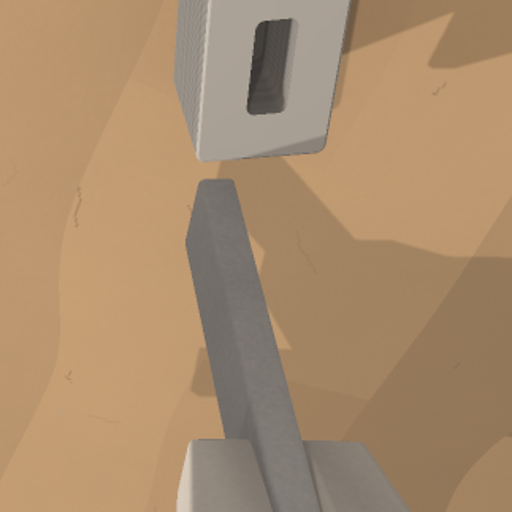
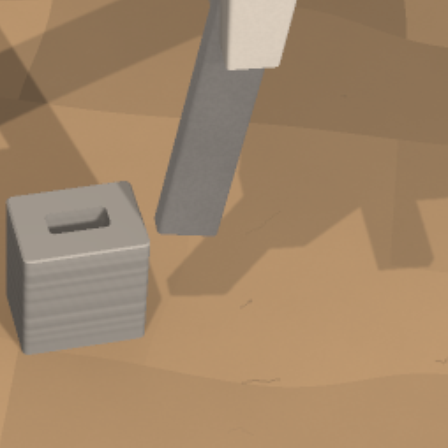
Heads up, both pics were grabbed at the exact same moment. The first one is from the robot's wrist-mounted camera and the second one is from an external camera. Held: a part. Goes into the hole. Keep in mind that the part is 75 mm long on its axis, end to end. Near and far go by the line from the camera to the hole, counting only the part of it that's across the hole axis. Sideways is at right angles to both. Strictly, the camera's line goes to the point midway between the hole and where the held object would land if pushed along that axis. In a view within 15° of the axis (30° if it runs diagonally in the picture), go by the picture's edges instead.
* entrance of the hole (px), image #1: (271, 68)
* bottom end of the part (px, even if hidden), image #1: (208, 212)
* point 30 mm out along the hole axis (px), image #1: (319, 168)
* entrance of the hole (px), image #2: (77, 220)
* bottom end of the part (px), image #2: (185, 227)
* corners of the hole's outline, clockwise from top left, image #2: (43, 214), (105, 205), (111, 226), (50, 234)
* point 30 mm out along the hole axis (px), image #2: (81, 110)
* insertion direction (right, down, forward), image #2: [-0.01, 0.70, 0.72]
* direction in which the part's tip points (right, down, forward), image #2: [-0.16, 0.72, 0.68]
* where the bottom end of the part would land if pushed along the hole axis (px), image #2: (184, 230)
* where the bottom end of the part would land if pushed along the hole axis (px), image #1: (207, 209)

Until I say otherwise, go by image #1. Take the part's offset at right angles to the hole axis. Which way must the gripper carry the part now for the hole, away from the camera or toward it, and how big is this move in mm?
Toward the camera, 15.4 mm.

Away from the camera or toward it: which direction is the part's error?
Away from the camera.

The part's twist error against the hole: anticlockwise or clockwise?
The twist error is clockwise.

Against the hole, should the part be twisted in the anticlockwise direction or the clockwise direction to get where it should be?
anticlockwise

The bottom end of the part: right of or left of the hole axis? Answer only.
left

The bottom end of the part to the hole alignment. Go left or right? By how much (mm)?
14.9 mm right

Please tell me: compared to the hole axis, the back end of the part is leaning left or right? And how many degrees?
3 deg left

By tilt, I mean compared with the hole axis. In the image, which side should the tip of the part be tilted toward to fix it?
Left

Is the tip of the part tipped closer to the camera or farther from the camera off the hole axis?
closer

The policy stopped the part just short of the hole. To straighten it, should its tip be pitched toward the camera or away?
Its tip should be pitched away from the camera.

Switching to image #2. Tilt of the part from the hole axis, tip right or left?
left

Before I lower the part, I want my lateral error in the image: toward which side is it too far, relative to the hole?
The right.

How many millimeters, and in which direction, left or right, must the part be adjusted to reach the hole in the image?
21.4 mm, left
